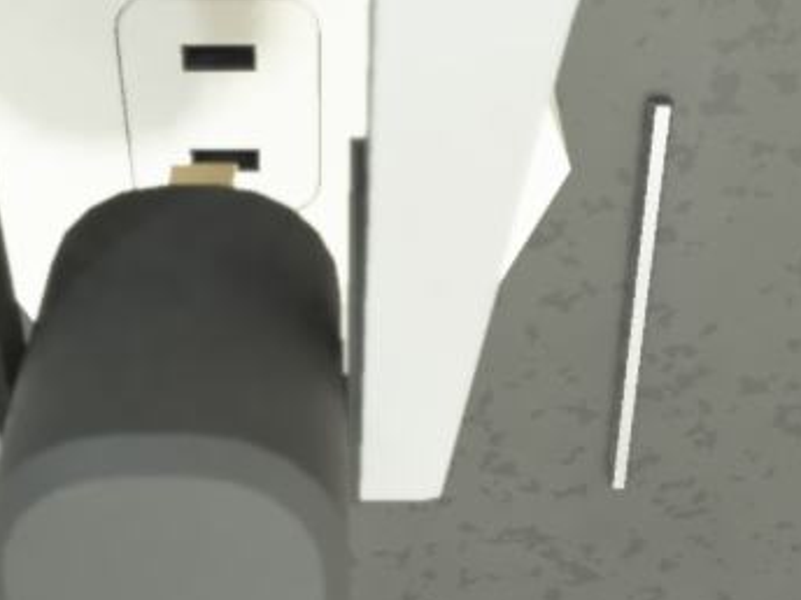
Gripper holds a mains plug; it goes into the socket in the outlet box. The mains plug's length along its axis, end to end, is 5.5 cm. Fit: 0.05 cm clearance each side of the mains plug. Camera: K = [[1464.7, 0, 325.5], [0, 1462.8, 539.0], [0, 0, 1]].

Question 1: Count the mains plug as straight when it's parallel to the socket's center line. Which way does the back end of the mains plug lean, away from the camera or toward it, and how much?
Toward the camera, 7 degrees.
